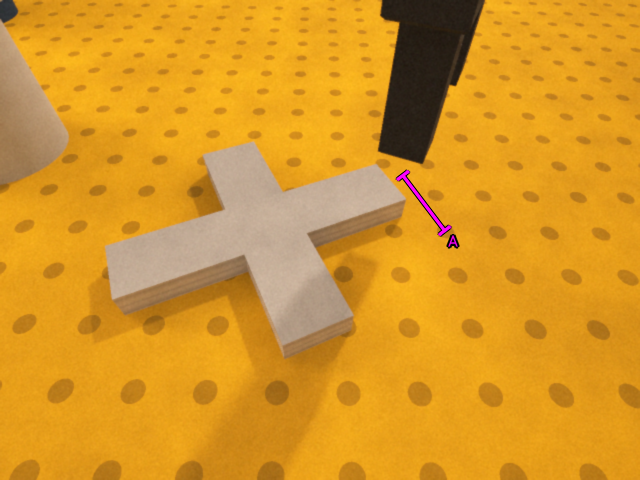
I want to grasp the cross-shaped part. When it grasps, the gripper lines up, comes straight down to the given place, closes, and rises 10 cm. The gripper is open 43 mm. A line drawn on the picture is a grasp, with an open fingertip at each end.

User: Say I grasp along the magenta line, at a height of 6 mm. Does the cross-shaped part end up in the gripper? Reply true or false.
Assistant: false

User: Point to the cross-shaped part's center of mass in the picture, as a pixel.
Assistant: (266, 230)
